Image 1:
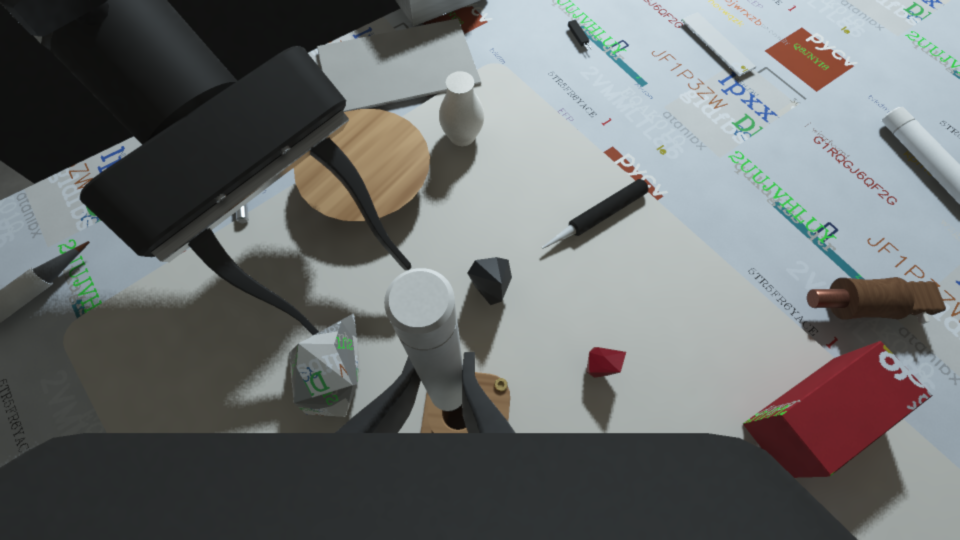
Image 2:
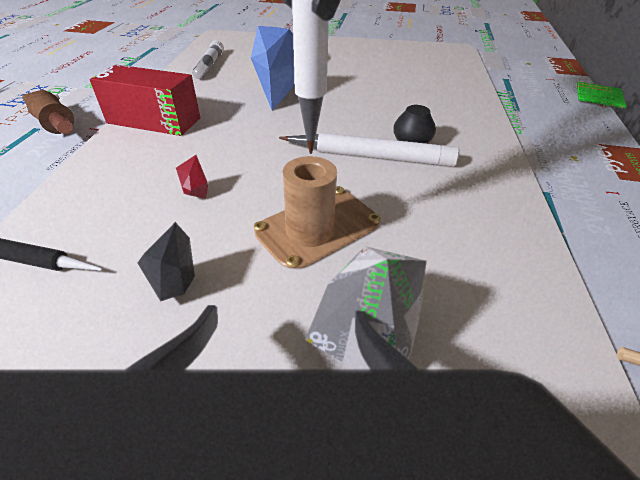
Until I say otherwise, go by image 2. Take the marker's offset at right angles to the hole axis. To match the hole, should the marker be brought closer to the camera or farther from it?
Farther
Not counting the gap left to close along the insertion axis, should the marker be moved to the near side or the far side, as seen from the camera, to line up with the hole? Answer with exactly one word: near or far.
far
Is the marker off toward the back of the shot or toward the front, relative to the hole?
Toward the front
